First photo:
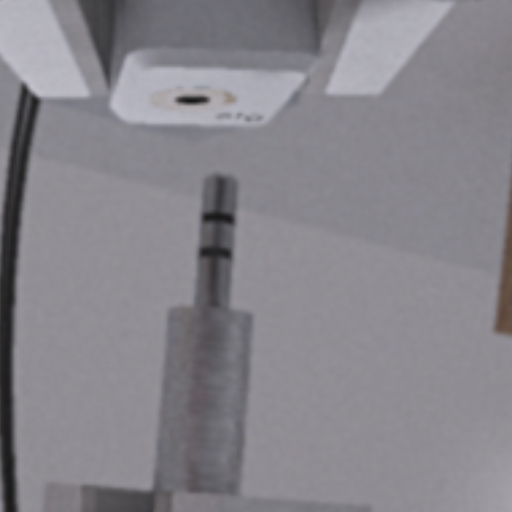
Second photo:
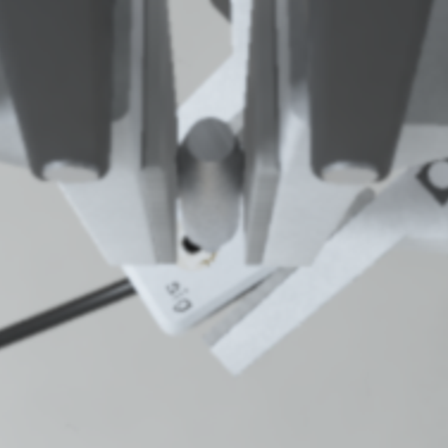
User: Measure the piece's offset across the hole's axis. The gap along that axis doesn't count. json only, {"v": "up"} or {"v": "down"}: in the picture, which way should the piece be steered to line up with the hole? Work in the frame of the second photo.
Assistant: {"v": "up"}

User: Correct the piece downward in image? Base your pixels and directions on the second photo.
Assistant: No

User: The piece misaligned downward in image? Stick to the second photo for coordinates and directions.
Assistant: Yes

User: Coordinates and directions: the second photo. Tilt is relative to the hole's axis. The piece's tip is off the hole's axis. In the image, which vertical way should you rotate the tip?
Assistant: Up

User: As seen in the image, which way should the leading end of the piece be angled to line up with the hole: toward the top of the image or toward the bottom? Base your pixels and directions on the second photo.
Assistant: top

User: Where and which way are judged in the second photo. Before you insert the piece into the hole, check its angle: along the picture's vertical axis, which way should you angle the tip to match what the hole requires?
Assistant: Up

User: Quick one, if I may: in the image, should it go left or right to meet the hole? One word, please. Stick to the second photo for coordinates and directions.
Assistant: left

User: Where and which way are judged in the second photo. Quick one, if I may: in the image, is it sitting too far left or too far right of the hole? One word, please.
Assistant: right
